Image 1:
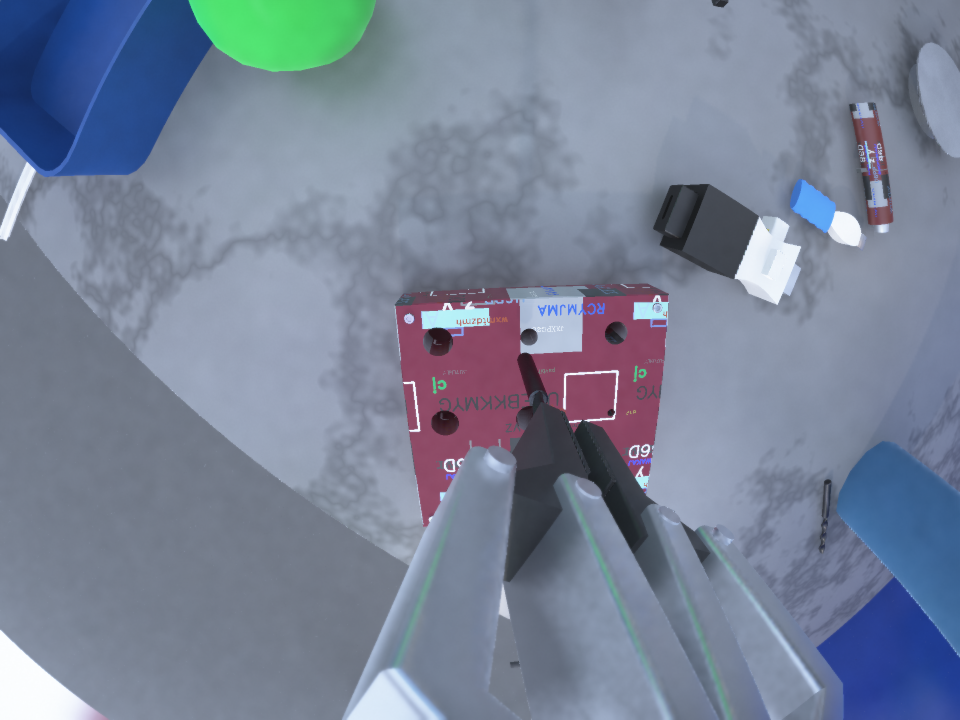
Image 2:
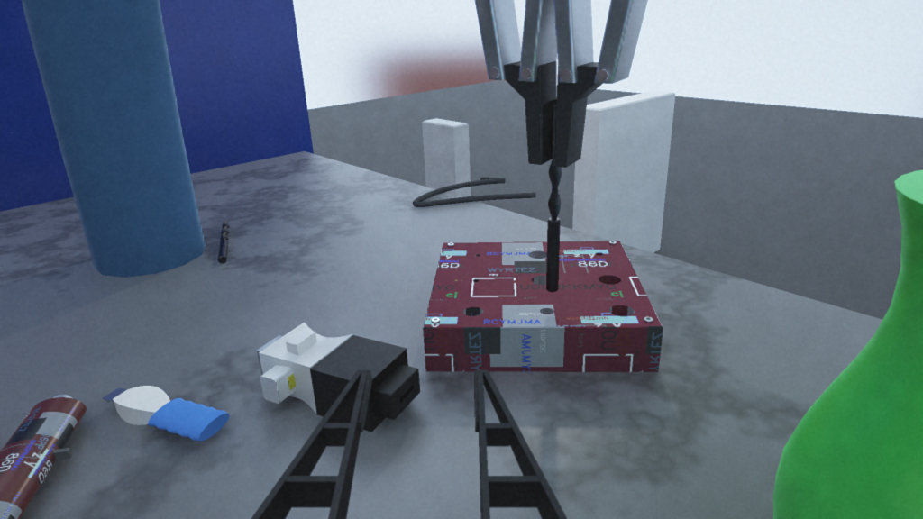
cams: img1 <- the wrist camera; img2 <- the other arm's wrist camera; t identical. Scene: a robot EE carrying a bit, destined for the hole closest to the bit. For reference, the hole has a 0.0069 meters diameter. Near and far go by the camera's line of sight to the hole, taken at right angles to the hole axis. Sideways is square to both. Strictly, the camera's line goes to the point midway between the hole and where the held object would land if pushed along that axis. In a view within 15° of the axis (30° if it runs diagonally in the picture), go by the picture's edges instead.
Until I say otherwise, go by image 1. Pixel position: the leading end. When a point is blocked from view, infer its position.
[524, 359]
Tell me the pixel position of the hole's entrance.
[529, 337]
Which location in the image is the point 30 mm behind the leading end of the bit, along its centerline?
[535, 391]
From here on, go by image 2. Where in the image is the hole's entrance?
[546, 311]
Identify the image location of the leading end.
[552, 290]
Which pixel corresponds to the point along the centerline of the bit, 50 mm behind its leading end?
[554, 190]
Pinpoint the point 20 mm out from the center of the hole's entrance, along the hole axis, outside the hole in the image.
[547, 273]
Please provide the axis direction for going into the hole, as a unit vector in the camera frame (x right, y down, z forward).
[0.04, 0.92, 0.40]
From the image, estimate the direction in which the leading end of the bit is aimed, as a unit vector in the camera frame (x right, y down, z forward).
[0.04, 0.92, 0.40]
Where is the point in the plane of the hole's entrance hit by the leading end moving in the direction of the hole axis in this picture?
[551, 305]
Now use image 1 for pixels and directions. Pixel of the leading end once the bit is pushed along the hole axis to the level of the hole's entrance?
[522, 352]
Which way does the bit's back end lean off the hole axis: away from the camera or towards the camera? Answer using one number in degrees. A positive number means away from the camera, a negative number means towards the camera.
0.0
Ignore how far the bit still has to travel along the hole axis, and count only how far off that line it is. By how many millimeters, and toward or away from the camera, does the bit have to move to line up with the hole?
4.8 mm toward the camera.
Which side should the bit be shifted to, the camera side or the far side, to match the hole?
The camera side, 4.8 mm.
